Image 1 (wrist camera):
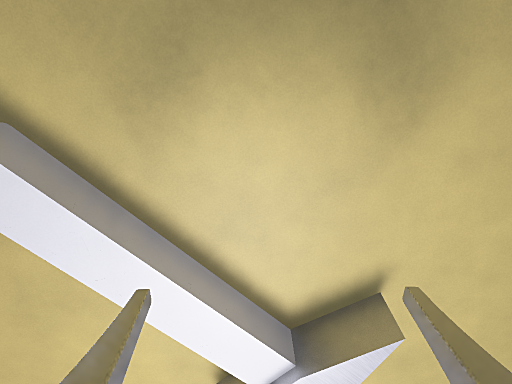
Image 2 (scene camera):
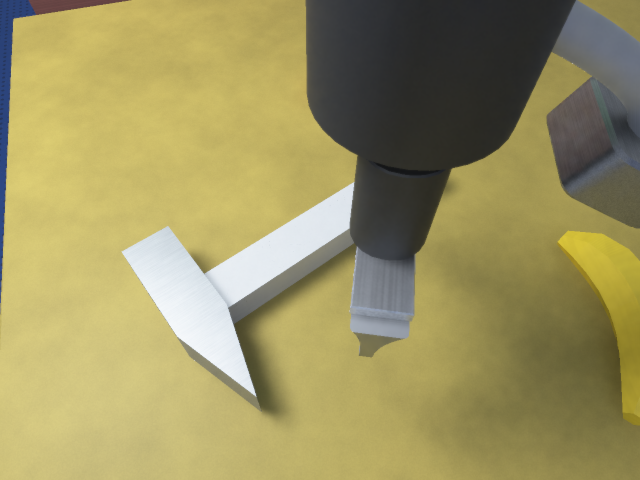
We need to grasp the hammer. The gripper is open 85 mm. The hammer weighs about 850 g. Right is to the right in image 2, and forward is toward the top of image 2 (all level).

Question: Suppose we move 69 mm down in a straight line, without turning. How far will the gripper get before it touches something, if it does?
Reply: About 58 mm
